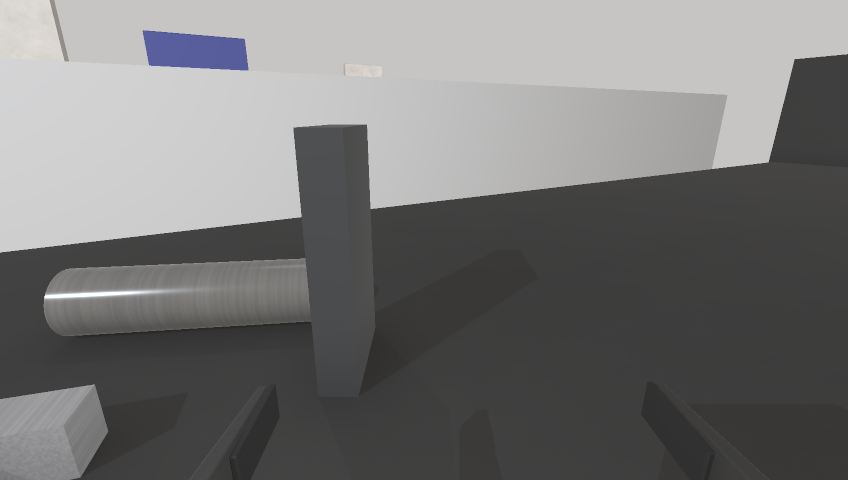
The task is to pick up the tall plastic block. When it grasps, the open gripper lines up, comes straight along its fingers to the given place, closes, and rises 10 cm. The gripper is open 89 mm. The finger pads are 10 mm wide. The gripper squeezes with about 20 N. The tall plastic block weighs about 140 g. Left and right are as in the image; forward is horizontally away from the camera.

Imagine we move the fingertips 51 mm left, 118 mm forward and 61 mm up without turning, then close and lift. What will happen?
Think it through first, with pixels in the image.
Open fingertips: [245, 126] and [430, 126]
Their height above the table: 123 mm
Way in: clear.
The fingers overlap it by 41 mm from their tips.
Width at the pads: 19 mm
Once gripped, the pads press on it head-on.
Weight: about 140 g
Center of mass: [344, 251]
The pads can hold that.
Answer: It's held firmly, and lifts cleanly.
